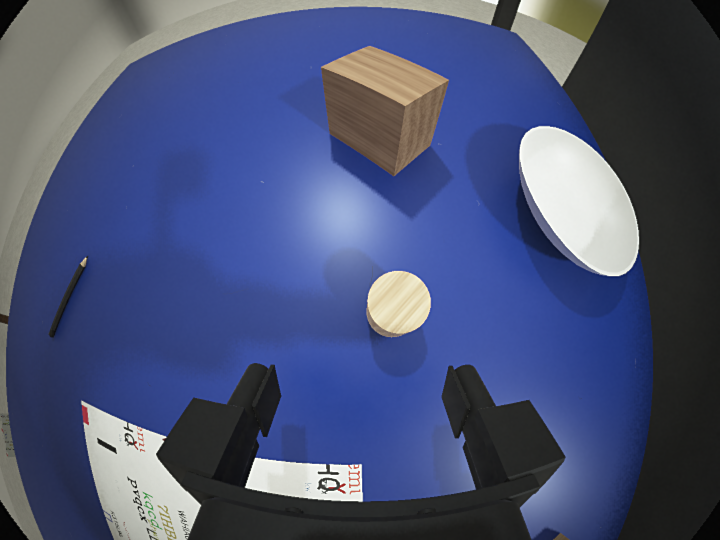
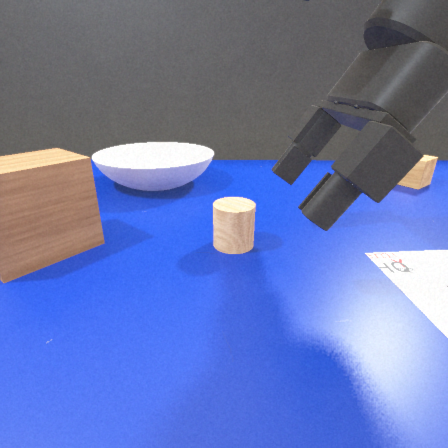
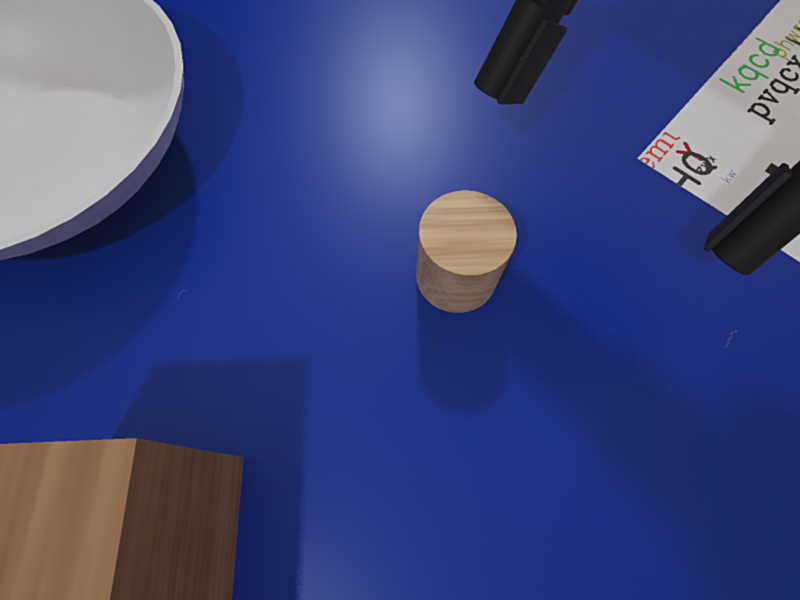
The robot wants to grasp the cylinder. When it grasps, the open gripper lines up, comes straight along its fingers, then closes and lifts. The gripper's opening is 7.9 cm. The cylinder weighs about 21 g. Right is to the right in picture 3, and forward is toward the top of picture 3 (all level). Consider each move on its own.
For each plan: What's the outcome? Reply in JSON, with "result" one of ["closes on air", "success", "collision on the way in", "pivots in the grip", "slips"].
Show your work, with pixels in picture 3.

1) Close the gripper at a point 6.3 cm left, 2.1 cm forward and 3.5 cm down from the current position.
Open fingertips: (349, 128) and (481, 237)
Their height above the table: 1.6 cm
Way in: a finger hits the cylinder at (500, 203).
Answer: {"result": "collision on the way in"}

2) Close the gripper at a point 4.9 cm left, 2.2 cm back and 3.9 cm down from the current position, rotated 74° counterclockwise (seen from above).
Open fingertips: (360, 322) and (529, 233)
Their height above the table: 1.3 cm
Way in: clear.
The fingers overlap it by 3.1 cm from their tips.
Width at the pads: 3.4 cm
Once gripped, the pads press on it head-on.
Weight: about 21 g
Center of mass: (461, 255)
The pads can hold that.
Answer: {"result": "success"}

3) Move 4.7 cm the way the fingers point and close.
Open fingertips: (450, 209) and (604, 335)
Their height above the table: 1.3 cm
Way in: clear.
The fingers overlap it by 1.8 cm from their tips.
They meet a corner or a slope.
That's too steep for friction to hold.
Answer: {"result": "slips"}

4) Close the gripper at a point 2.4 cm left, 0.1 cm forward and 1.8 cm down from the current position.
Open fingertips: (441, 136) and (605, 262)
Their height above the table: 3.4 cm
Way in: clear.
Between the pads: nothing. They close 0.3 cm short of it.
Answer: {"result": "closes on air"}

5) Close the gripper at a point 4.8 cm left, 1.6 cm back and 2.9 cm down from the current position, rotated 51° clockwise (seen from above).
Open fingertips: (446, 348) and (460, 166)
Their height above the table: 2.3 cm
Way in: clear.
The fingers overlap it by 2.3 cm from their tips.
Width at the pads: 3.3 cm
Once gripped, the pads press on it head-on.
Weight: about 21 g
Center of mass: (461, 255)
The pads can hold that.
Answer: {"result": "success"}
